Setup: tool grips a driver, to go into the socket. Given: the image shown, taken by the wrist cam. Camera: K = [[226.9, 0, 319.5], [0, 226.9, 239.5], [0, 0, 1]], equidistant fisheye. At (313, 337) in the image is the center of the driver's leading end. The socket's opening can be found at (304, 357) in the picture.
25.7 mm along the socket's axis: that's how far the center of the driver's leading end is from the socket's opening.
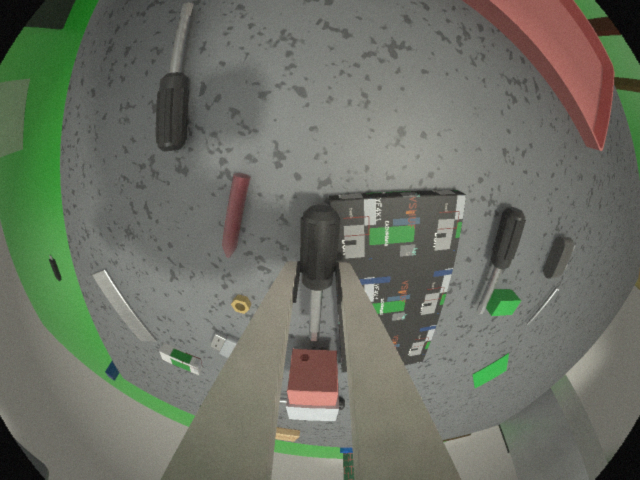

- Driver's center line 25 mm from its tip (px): (315, 313)
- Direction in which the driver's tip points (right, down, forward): [-0.05, 0.89, 0.45]
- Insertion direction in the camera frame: [-0.03, 0.89, 0.45]
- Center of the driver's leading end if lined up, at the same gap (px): (304, 337)
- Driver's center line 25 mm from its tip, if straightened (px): (314, 313)
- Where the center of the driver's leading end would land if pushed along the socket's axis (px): (313, 357)
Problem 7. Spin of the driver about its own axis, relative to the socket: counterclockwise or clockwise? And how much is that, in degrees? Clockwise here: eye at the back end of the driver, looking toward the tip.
Can't tell exactly from this view: somewhere between 13° clockwise and 19° counterclockwise. I'd look again from closer, or from another side.
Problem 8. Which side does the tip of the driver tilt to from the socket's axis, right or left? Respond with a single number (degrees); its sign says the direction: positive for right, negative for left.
-1
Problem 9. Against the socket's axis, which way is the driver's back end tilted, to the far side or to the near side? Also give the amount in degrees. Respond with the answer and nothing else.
0°
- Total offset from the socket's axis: 7 mm
